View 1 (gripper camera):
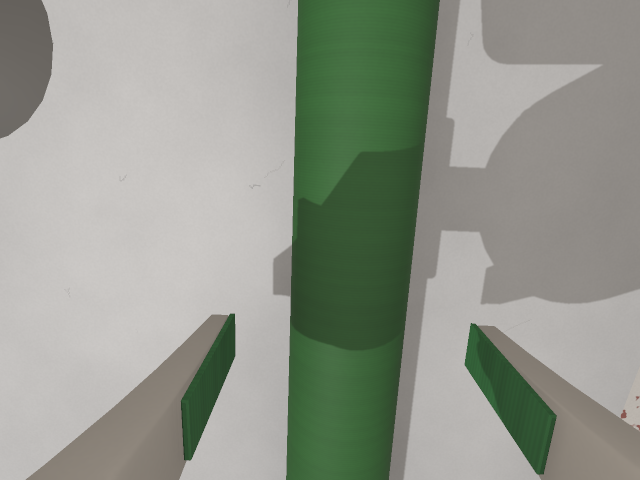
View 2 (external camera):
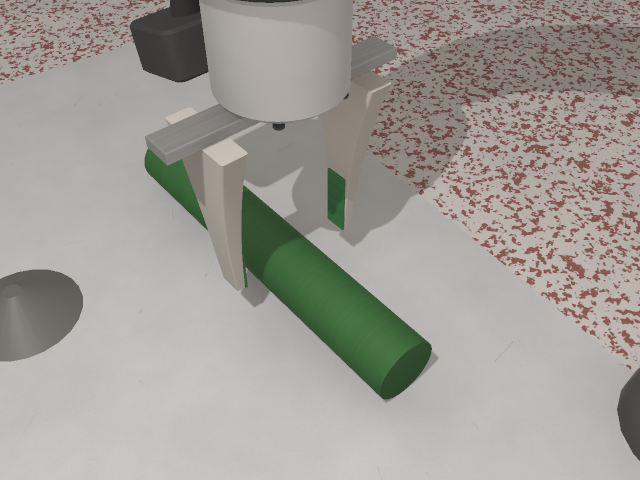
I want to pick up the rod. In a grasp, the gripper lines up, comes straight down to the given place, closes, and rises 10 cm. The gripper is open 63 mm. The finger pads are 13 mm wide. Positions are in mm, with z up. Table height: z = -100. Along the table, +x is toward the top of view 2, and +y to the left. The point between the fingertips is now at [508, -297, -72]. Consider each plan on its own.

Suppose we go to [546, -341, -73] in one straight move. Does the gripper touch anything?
Yes.

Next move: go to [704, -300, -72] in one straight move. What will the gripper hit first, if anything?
The rod

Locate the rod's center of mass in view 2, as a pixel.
[268, 246]

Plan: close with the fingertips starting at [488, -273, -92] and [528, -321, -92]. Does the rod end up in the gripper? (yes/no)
yes

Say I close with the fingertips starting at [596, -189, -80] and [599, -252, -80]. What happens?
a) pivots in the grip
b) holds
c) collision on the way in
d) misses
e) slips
e

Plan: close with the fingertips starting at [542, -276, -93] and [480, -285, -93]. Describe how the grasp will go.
A finger hits the rod on the way in.

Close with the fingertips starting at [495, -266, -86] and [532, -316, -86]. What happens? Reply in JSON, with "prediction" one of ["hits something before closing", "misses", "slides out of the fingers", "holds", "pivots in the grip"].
{"prediction": "holds"}

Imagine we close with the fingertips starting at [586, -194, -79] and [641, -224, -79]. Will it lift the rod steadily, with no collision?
No

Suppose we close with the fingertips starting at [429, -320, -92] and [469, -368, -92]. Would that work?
Yes.

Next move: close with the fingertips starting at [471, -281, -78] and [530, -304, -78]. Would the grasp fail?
Yes
